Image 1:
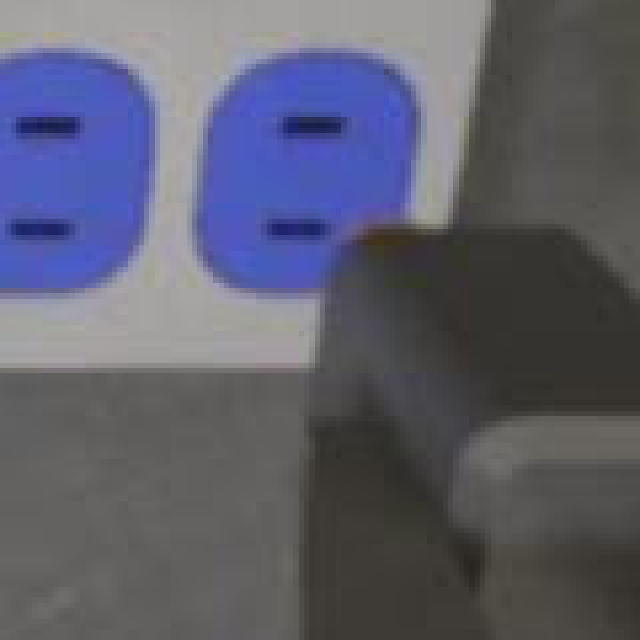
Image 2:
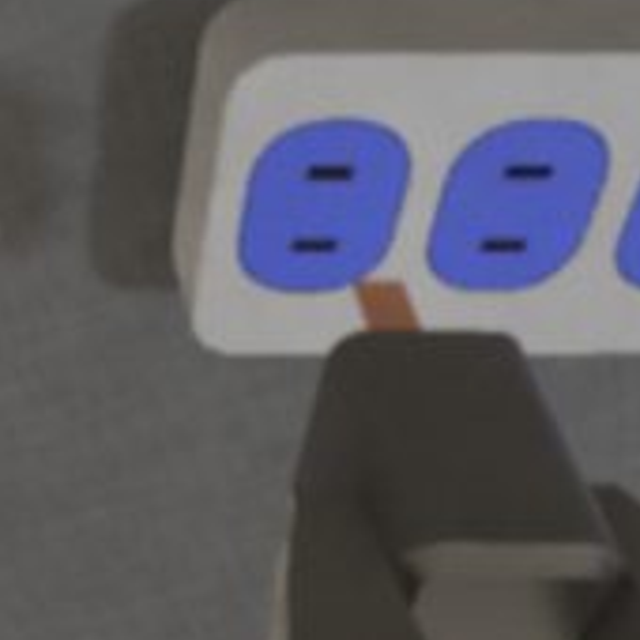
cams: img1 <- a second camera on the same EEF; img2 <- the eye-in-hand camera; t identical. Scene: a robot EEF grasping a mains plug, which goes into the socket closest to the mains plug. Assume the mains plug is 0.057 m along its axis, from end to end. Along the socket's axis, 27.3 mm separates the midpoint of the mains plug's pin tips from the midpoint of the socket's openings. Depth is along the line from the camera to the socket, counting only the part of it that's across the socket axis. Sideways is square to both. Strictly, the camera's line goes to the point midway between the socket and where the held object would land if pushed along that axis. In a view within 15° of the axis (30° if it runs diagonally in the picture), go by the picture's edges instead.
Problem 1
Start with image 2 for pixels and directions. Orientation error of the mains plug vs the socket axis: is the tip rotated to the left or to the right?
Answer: right
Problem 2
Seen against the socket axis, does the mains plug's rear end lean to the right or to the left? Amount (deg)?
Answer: 2° left
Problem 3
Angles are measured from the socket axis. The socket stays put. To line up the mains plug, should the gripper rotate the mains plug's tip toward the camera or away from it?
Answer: Rotate the tip 2° away from the camera.
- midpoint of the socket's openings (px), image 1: [305, 178]
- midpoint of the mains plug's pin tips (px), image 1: [371, 283]
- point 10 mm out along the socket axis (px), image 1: [327, 216]
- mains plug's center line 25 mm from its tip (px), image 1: [455, 402]
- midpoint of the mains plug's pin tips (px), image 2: [366, 320]
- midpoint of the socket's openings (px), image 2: [322, 210]
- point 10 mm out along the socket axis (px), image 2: [337, 246]
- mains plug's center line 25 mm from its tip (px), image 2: [410, 447]
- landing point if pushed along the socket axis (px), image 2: [321, 215]
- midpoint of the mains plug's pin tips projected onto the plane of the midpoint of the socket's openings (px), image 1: [306, 170]
